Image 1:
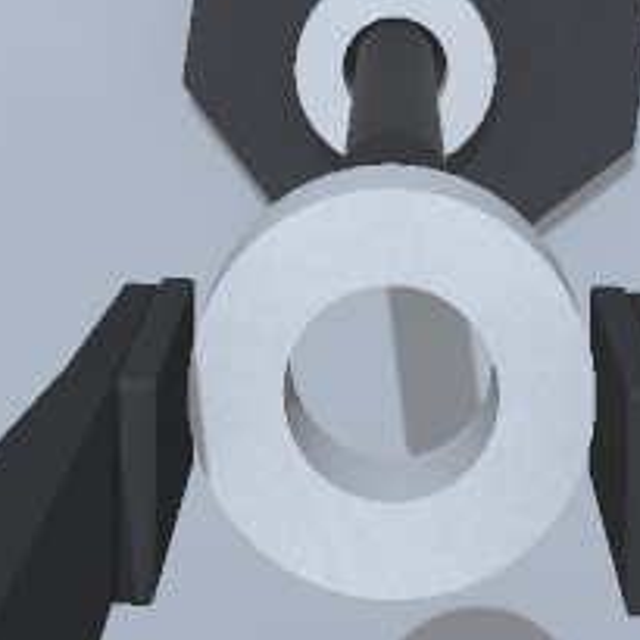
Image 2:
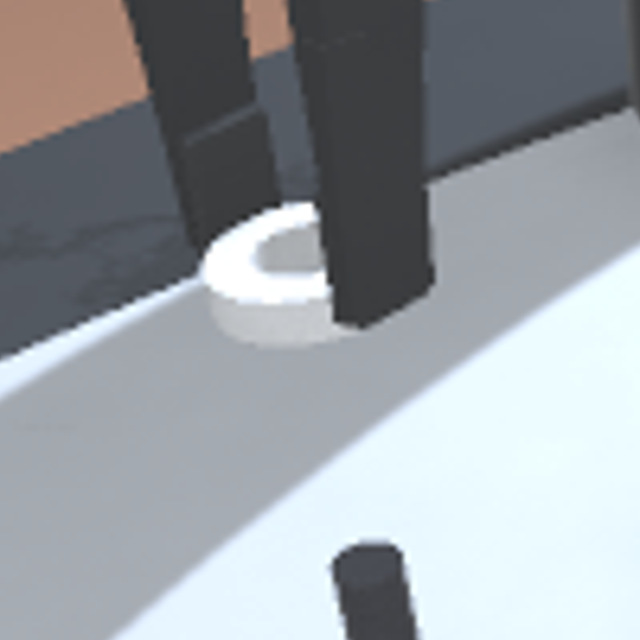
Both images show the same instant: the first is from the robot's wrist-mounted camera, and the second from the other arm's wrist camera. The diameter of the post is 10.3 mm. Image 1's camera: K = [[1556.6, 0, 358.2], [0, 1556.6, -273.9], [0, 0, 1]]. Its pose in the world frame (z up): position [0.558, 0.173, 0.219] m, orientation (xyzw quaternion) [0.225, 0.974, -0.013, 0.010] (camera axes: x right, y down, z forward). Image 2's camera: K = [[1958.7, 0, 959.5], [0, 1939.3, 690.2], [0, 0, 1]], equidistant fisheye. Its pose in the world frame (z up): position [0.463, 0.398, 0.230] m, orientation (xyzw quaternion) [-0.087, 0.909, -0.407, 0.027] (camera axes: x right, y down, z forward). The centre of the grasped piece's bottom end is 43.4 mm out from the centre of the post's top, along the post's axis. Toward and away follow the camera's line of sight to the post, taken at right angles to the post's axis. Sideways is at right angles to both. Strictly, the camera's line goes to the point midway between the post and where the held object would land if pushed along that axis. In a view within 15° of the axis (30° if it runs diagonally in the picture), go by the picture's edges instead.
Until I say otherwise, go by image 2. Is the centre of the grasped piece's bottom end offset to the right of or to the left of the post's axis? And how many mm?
0.0 mm
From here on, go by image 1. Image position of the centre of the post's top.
(394, 184)
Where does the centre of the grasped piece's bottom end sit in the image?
(391, 355)
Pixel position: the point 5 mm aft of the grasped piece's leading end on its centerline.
(391, 385)
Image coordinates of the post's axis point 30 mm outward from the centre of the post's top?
(393, 290)
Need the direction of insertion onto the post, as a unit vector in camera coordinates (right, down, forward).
[0.03, 0.02, 1.00]
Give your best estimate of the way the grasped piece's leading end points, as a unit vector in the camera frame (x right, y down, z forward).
[0.02, 0.02, 1.00]
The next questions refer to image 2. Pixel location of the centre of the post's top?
(366, 563)
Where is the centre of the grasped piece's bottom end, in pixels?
(313, 292)
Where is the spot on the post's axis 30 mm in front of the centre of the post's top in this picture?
(330, 381)
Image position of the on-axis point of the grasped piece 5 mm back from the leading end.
(307, 258)
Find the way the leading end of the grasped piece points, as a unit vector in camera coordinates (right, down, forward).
[-0.02, 0.74, 0.67]
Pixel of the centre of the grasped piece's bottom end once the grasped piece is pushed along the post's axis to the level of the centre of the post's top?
(367, 562)
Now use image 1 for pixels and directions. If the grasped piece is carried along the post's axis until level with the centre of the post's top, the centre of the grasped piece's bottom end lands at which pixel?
(393, 183)
